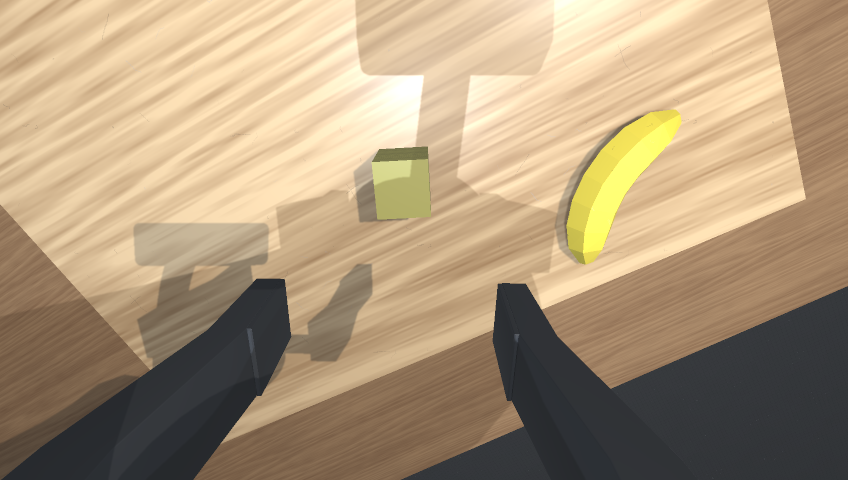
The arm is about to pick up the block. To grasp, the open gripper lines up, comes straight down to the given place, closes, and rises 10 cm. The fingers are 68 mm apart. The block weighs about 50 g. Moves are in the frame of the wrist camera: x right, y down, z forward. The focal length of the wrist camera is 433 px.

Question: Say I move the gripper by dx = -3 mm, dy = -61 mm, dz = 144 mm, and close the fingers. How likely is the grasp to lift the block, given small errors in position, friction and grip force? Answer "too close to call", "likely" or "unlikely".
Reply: likely

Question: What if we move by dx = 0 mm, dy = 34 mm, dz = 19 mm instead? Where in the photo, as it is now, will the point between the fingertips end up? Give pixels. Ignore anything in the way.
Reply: (395, 394)

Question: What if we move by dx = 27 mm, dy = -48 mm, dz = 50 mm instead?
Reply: (460, 184)

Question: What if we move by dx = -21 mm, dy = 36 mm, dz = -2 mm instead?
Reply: (326, 423)

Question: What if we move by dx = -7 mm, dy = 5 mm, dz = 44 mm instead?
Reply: (382, 304)

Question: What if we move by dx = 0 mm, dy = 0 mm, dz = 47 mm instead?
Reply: (399, 293)

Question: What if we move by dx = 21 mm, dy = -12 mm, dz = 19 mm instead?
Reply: (452, 270)

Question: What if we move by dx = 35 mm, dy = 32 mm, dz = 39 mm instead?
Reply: (481, 372)

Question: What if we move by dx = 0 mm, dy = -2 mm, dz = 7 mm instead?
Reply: (393, 302)
